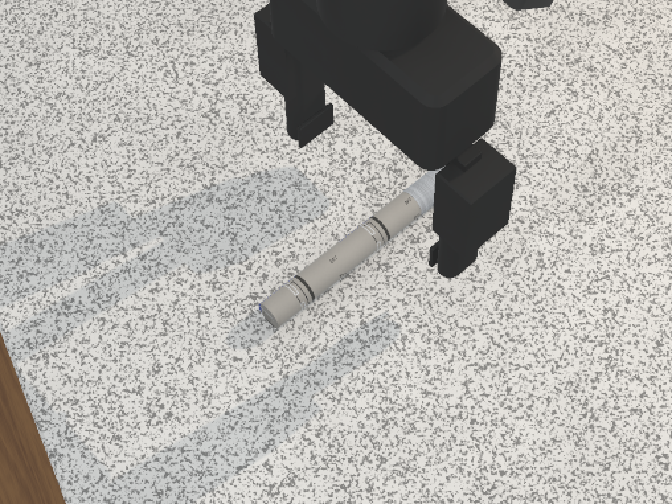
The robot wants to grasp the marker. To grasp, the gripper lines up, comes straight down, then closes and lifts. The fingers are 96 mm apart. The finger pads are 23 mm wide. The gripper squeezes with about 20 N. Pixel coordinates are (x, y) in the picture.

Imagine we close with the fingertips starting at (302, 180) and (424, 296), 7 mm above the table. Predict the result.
It's held firmly, and lifts cleanly.
